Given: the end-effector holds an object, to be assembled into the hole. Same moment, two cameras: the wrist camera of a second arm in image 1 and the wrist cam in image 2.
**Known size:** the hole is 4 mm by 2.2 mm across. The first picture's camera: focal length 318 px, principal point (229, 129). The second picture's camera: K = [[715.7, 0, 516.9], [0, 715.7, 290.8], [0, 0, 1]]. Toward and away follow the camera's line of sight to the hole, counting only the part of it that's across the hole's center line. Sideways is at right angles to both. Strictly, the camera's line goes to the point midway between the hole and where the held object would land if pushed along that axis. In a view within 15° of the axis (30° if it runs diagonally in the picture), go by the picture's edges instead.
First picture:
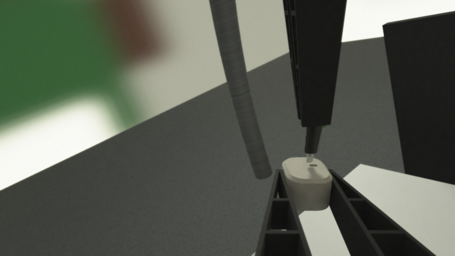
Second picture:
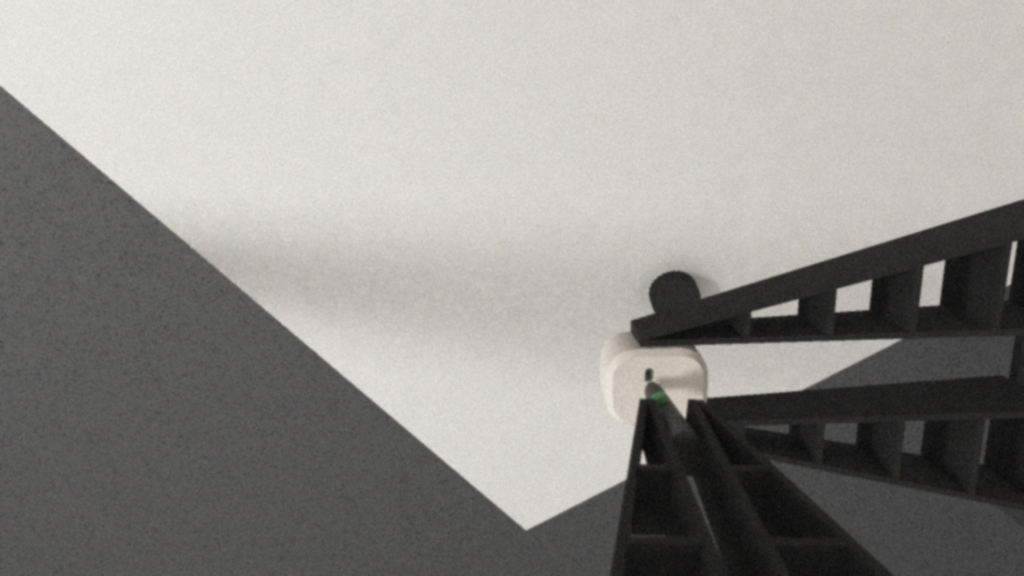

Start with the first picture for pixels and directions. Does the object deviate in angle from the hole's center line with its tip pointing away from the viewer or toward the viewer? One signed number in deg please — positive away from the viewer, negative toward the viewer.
1
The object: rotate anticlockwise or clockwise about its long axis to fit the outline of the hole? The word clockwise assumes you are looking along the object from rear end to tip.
Clockwise
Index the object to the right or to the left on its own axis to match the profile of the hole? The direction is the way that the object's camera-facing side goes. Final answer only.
Left
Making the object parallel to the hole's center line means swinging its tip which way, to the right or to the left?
Right
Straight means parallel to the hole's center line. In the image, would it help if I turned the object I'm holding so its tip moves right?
Yes
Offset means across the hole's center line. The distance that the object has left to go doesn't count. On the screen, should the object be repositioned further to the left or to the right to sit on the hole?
It should be repositioned further to the right.
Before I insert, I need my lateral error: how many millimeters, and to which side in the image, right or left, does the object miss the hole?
2.1 mm, left
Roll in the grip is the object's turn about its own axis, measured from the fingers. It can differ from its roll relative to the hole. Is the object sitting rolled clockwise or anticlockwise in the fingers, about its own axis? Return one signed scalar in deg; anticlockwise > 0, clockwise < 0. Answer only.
26
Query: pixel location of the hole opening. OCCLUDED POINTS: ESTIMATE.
(313, 165)
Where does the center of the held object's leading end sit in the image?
(309, 161)
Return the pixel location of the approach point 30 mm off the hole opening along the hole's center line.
(319, 107)
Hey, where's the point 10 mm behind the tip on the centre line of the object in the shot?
(312, 143)
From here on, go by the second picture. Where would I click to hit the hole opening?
(649, 375)
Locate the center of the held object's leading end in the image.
(650, 386)
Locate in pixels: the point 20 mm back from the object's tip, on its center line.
(667, 416)
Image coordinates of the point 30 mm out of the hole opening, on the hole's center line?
(672, 427)
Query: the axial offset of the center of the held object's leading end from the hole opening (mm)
2.0
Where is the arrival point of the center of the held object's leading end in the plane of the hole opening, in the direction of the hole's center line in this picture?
(649, 383)
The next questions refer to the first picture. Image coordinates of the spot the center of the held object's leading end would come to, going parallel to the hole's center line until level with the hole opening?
(309, 165)
